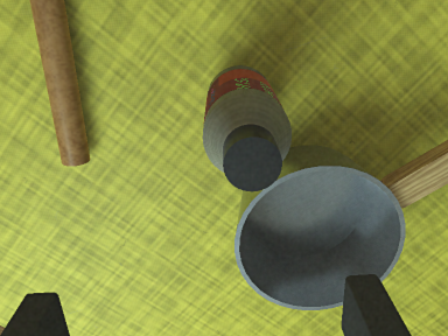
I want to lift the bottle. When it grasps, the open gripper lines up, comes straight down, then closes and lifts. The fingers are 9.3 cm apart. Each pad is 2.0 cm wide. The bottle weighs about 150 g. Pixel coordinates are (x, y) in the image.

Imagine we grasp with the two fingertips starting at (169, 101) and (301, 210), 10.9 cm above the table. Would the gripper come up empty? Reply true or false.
false
